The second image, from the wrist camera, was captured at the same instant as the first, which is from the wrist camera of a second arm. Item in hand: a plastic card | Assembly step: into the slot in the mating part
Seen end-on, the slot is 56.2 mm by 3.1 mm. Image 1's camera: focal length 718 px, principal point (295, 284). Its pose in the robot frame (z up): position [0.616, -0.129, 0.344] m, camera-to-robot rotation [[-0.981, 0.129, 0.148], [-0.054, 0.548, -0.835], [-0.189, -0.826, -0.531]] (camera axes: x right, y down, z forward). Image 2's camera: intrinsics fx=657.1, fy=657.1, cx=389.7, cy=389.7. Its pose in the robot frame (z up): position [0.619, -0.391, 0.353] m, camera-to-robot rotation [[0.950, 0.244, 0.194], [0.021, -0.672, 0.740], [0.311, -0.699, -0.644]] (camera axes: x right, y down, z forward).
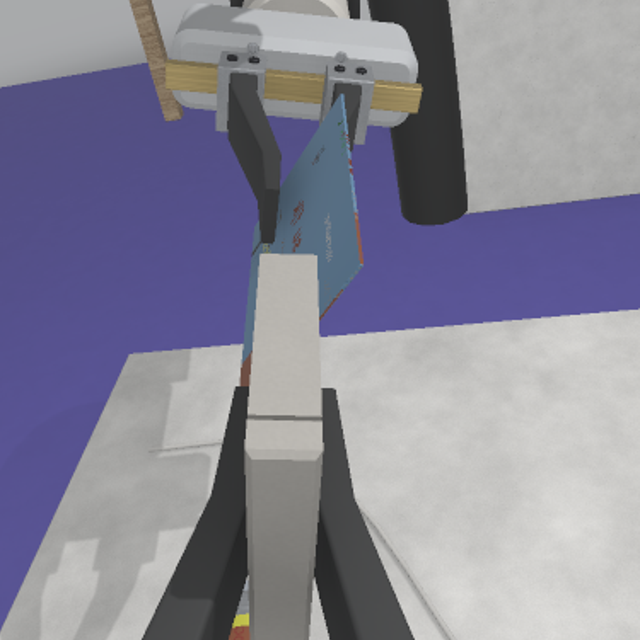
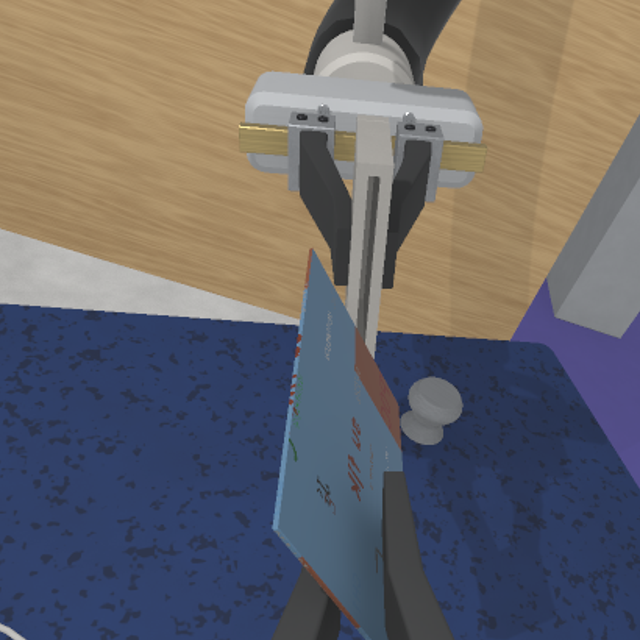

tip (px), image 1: (294, 351)
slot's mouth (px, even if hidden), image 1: (285, 387)
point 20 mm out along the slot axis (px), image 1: (286, 320)
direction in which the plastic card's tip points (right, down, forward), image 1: [-0.01, 0.61, -0.79]
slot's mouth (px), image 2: (366, 274)
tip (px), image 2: (357, 333)
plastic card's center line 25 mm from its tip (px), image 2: (357, 392)
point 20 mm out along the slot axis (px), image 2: (366, 312)
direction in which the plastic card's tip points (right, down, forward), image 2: [-0.04, -0.62, 0.78]
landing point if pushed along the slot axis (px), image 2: (358, 297)
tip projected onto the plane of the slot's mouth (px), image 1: (293, 415)
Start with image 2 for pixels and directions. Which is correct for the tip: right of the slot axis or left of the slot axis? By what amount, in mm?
2.3 mm left
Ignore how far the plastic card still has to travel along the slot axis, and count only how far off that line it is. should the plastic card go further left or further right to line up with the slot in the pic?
further right
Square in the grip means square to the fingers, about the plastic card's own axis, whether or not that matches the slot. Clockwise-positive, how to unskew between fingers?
+24°
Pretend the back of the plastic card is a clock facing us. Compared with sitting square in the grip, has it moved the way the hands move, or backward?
It has moved backward, 24°.
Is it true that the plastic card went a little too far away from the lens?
Yes
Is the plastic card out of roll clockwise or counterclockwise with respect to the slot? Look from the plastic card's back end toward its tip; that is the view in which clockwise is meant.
counterclockwise
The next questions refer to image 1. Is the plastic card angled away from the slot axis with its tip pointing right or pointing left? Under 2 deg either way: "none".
none
